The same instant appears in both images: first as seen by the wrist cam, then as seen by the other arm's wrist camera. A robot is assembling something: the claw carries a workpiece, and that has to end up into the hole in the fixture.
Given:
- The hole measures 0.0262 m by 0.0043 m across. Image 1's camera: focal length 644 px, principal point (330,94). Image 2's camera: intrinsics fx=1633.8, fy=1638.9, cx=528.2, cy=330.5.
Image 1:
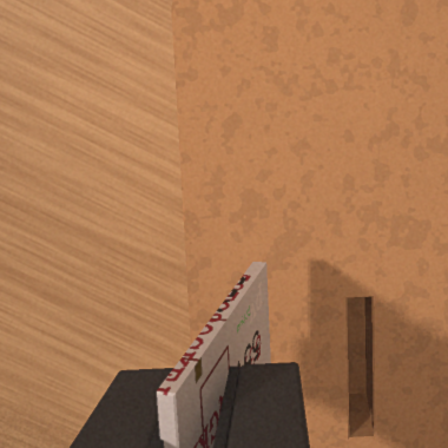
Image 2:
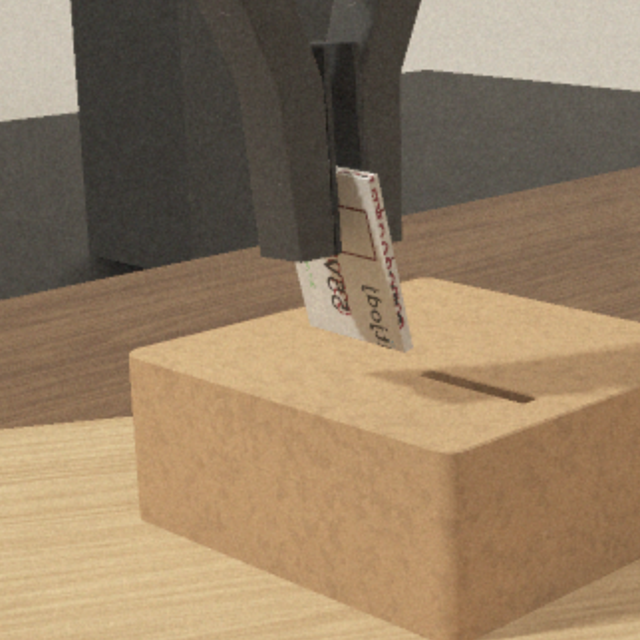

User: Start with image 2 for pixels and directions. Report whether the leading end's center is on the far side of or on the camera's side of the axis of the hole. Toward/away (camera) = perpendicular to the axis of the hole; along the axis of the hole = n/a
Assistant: Camera's side

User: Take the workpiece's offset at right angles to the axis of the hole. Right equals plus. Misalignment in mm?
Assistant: -20.1 mm

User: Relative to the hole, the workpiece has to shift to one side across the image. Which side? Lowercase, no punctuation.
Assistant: right

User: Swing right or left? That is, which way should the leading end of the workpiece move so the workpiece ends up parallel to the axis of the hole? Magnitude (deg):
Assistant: Left, 9°

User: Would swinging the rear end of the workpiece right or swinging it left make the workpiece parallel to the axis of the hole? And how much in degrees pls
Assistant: Right, 9°

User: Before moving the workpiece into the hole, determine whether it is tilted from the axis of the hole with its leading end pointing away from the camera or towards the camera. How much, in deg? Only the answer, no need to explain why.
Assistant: Away, 11°

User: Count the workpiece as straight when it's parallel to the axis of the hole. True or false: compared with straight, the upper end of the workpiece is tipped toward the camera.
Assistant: True

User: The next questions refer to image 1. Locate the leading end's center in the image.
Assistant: (263,334)

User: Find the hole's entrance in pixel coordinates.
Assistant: (360,369)

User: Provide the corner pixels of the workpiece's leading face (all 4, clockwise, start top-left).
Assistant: (253,260), (267,261), (273,405), (260,404)

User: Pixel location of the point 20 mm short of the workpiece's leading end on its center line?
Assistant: (215,420)

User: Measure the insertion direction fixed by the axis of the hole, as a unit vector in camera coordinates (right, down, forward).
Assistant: [-0.05, -0.15, 0.99]

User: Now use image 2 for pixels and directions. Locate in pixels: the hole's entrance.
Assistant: (476,385)

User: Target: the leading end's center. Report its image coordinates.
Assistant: (360,337)

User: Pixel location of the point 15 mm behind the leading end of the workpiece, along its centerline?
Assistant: (343,259)

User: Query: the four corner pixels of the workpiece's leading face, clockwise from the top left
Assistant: (310,326), (319,321), (413,348), (405,353)

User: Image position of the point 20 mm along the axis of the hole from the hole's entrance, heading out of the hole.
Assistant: (475,275)

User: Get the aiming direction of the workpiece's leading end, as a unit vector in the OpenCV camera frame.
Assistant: [0.15, 0.88, 0.45]

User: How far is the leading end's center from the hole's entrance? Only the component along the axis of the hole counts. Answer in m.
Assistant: 0.0099 m

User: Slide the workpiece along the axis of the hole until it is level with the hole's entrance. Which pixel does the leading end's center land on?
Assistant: (362,391)

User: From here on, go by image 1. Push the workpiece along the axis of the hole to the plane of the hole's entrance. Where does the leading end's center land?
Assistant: (266,304)
